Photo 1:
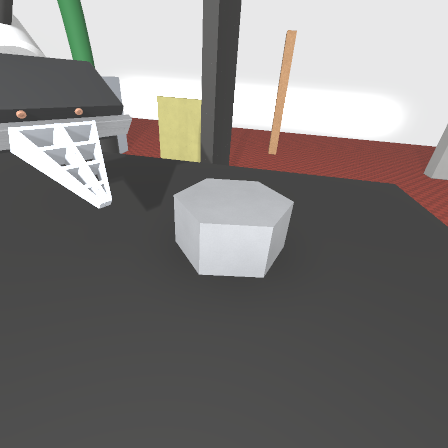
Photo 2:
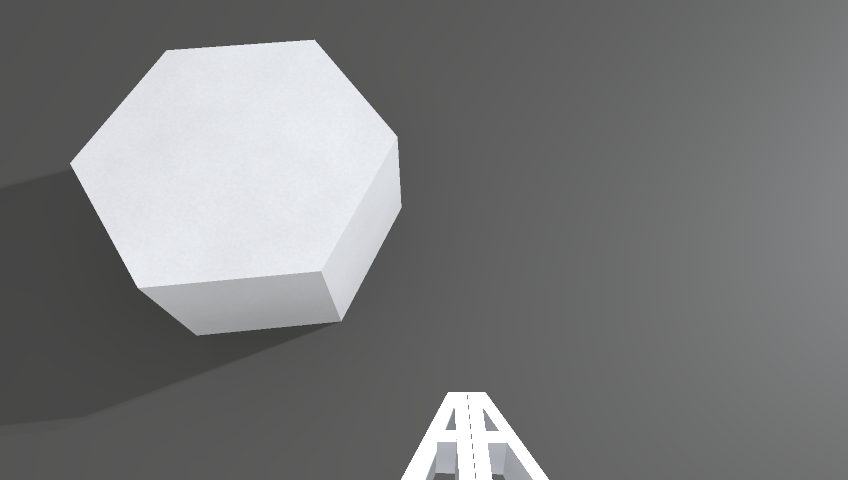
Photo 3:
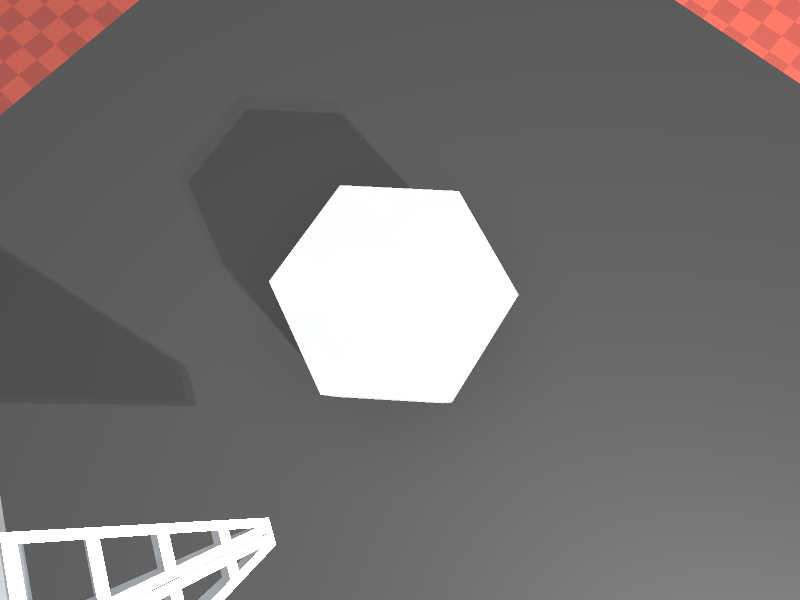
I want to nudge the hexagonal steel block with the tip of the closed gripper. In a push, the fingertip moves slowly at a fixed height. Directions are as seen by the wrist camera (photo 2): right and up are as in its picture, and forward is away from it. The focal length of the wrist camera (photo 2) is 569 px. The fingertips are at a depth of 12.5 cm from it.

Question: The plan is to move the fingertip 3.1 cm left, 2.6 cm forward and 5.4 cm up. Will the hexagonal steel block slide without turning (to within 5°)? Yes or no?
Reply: No

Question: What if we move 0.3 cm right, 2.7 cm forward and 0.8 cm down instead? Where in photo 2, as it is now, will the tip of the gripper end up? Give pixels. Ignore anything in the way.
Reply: (468, 404)

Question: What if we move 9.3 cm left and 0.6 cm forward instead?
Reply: (61, 395)
